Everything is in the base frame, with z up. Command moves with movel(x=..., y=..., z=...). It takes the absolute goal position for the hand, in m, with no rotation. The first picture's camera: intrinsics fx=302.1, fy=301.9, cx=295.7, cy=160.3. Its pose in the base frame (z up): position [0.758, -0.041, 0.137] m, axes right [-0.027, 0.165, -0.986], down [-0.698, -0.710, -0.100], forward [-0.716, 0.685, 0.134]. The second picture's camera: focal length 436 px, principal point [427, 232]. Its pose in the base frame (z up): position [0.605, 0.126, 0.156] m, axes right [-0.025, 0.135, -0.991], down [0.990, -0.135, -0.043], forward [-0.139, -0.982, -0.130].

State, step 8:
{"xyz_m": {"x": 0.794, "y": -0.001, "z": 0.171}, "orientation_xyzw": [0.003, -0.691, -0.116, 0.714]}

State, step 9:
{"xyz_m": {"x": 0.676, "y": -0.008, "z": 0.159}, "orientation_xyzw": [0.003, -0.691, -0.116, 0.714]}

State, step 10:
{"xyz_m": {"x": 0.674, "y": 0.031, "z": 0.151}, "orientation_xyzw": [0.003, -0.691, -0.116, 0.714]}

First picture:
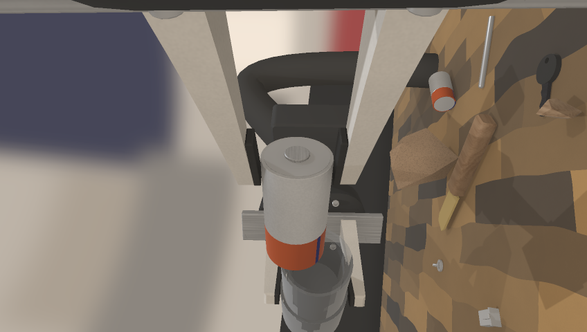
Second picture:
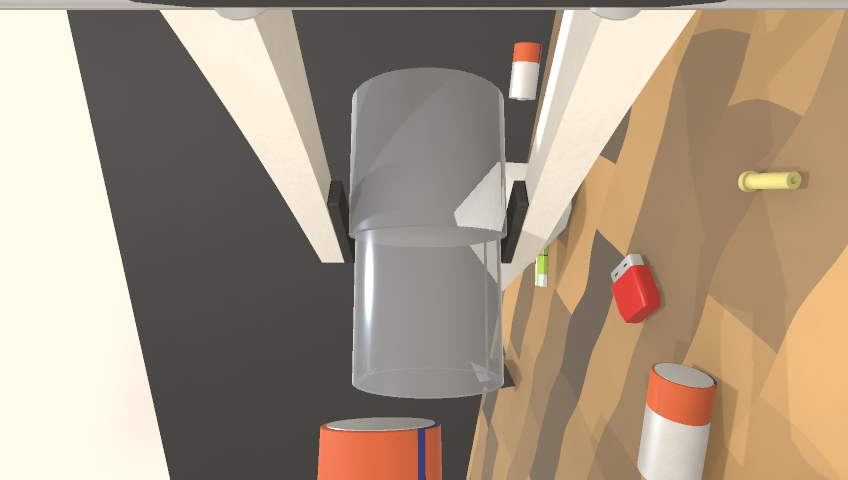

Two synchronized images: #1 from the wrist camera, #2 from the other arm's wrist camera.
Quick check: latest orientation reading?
[0.003, -0.691, -0.116, 0.714]

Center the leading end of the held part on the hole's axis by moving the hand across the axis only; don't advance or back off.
movel(x=0.674, y=0.030, z=0.141)

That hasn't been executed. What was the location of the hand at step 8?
{"x": 0.794, "y": -0.001, "z": 0.171}

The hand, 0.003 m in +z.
movel(x=0.674, y=0.031, z=0.154)
